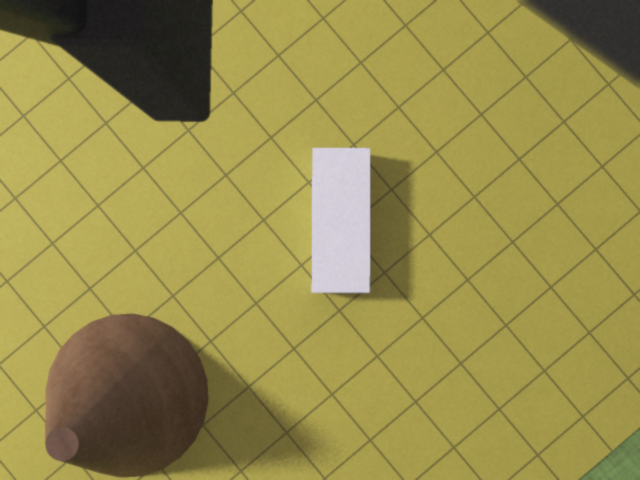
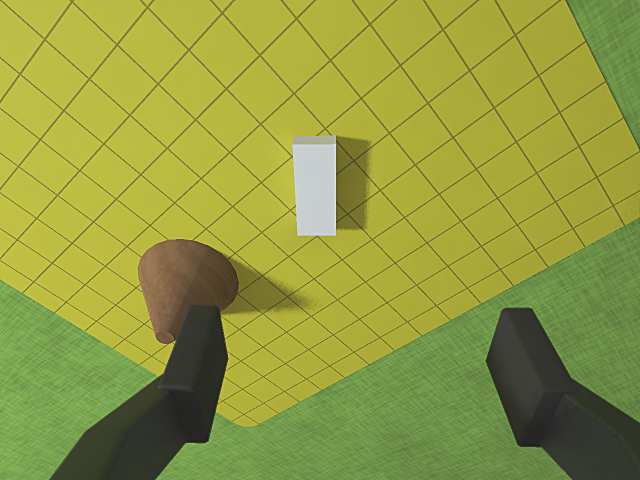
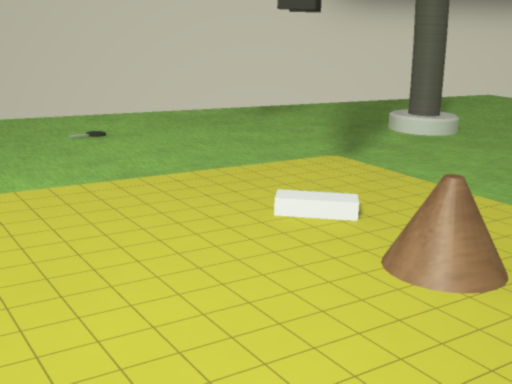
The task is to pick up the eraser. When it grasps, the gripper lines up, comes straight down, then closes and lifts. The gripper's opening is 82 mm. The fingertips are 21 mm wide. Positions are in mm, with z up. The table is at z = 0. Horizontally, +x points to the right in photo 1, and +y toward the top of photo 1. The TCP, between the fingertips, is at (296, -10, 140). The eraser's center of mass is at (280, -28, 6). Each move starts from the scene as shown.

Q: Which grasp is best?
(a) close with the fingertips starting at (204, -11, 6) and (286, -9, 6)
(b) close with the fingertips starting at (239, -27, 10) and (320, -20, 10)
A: (b)

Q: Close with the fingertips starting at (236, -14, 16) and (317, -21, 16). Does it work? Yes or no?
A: No

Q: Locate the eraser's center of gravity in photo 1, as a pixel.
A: (340, 221)

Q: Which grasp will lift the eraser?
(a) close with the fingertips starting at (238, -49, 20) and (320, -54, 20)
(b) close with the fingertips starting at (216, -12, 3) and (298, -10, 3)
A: (b)

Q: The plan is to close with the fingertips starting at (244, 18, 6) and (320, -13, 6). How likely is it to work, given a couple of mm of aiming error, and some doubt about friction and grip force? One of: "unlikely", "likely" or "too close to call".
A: too close to call

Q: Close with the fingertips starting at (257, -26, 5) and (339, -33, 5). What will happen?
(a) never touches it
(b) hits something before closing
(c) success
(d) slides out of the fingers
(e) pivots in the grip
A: c

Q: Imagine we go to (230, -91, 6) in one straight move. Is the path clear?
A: No

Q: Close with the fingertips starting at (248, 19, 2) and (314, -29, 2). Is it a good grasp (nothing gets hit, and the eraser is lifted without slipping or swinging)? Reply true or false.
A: true

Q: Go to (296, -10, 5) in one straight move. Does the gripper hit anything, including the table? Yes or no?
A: No

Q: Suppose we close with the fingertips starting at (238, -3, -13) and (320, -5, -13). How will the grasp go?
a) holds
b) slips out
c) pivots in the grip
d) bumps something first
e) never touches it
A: d
